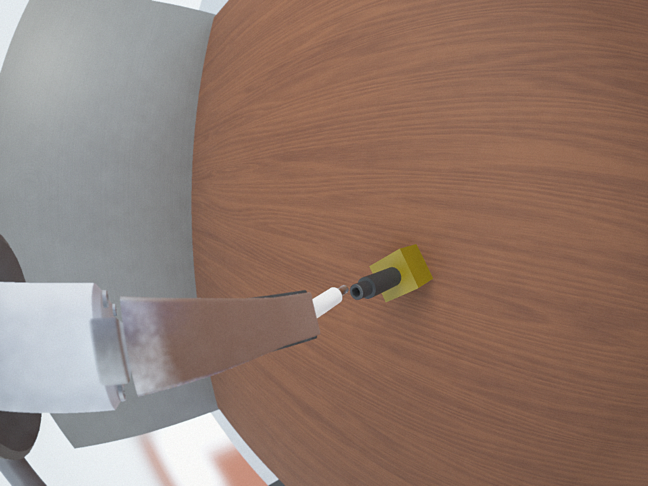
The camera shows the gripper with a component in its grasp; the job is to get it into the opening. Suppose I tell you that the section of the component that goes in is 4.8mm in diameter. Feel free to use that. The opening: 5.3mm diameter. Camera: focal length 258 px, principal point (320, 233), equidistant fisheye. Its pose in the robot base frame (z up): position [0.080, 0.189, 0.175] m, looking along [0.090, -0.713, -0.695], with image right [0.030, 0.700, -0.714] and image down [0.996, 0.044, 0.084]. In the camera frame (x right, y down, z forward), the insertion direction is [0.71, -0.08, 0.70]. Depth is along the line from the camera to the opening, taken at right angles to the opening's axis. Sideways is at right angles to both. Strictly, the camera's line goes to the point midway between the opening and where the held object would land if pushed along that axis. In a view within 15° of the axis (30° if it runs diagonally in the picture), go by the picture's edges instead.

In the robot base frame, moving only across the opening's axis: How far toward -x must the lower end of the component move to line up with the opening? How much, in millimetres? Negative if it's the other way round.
-2.4
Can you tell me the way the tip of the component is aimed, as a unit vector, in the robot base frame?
[-0.16, -0.07, -0.99]
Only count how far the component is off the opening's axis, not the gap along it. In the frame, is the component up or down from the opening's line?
It's up from the line in the frame.
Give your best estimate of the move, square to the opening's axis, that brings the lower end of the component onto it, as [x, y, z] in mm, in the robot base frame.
[2.4, 3.9, 0.0]
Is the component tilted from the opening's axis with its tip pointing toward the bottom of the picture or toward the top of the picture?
Up
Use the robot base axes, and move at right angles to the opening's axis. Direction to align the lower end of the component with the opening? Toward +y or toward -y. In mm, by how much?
+y, 3.9 mm
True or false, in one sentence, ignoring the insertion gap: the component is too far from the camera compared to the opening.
True, it is too far from the camera.
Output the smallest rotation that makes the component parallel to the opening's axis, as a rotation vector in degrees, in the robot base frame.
[4, -9, 0]
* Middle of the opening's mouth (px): (355, 292)
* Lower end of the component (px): (345, 288)
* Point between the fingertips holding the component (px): (296, 316)
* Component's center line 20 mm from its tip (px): (321, 304)
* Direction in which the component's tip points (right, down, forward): [0.65, -0.24, 0.72]
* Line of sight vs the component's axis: 45°
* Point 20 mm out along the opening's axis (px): (330, 302)
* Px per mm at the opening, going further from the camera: 1.4
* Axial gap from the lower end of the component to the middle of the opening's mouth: 4.4 mm
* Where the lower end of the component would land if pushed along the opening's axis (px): (350, 286)
